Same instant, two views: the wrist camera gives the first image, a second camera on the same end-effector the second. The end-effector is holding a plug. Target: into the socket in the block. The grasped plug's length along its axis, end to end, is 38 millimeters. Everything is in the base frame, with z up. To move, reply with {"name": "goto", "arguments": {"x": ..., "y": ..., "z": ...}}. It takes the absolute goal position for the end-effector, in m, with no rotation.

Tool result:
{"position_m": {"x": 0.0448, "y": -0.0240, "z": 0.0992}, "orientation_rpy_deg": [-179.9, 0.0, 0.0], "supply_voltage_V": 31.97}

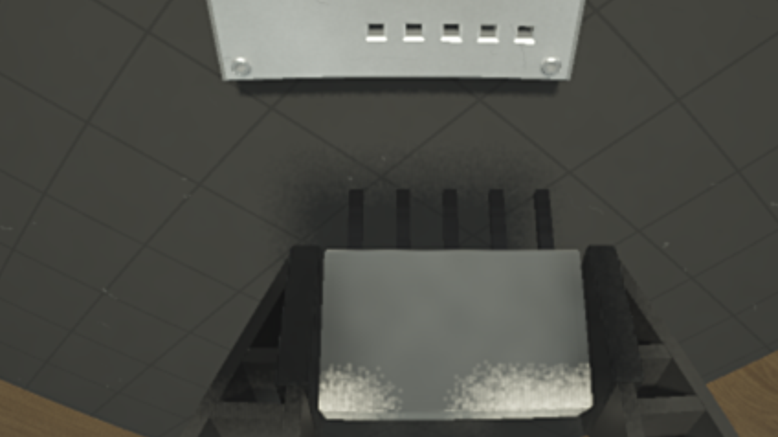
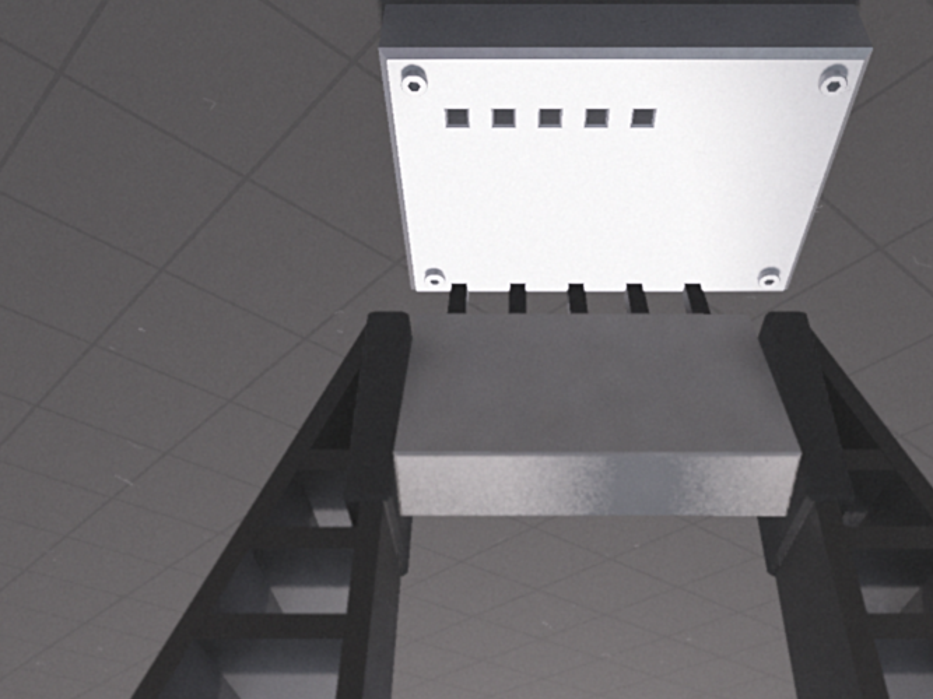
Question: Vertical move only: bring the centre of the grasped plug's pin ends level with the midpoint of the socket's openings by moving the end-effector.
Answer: {"name": "goto", "arguments": {"x": 0.0448, "y": -0.0240, "z": 0.0564}}
